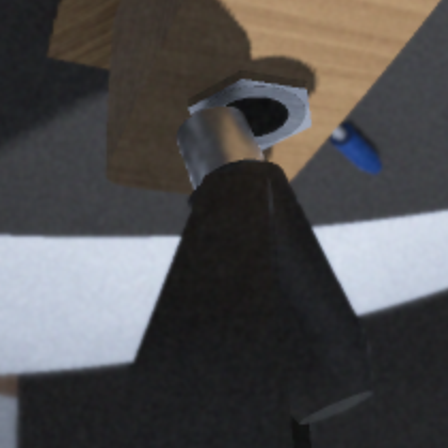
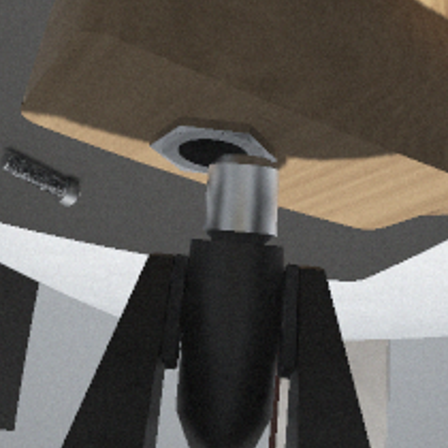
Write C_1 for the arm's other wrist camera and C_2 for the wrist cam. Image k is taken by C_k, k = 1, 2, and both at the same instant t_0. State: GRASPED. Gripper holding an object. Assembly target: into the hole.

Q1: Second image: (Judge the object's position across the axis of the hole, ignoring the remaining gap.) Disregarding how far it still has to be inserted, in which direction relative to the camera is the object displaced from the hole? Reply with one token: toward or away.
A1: toward
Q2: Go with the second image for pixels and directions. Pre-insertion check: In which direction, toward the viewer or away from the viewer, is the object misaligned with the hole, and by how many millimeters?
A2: Toward the viewer, 6.7 mm
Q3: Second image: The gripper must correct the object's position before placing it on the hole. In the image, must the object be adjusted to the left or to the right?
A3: To the left
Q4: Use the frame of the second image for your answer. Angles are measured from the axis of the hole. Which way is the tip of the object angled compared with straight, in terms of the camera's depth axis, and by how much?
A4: Toward the camera, 15°
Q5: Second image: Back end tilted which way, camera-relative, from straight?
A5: Away from the camera.
